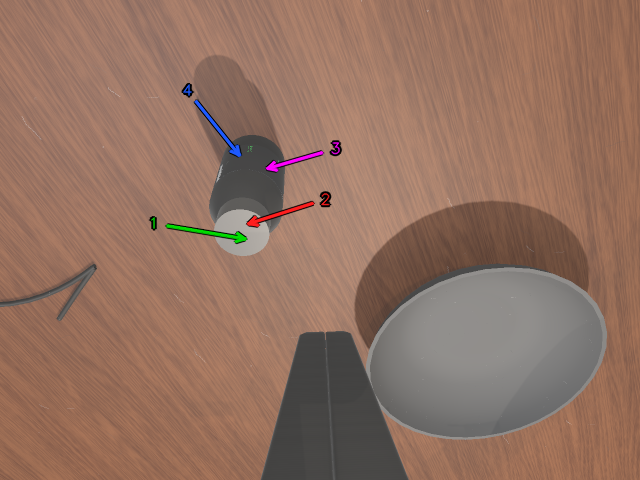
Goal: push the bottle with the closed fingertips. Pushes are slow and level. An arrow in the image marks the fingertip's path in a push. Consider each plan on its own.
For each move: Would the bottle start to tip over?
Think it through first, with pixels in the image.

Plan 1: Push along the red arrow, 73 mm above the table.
Center of mass: (249, 191)
Path: (312, 203) to (248, 223)
The push is 73 mm up, and the edge of the base is 20 mm past the center of mass.
Tipping takes table friction over about 0.3, and most tables have more.
Answer: Yes.

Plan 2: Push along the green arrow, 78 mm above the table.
Center of mass: (249, 191)
Path: (167, 225) to (244, 238)
The push is 78 mm up, and the edge of the base is 20 mm past the center of mass.
Tipping takes table friction over about 0.3, and most tables have more.
Answer: Yes.
